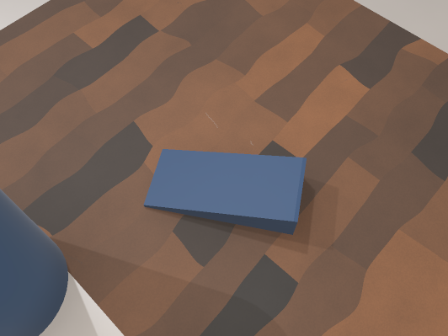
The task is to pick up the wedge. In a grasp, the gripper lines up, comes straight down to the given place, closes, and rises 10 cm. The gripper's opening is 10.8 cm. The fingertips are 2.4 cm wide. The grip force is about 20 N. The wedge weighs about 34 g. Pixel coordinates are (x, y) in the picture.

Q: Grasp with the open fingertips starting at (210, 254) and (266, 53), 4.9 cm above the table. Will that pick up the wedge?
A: No.
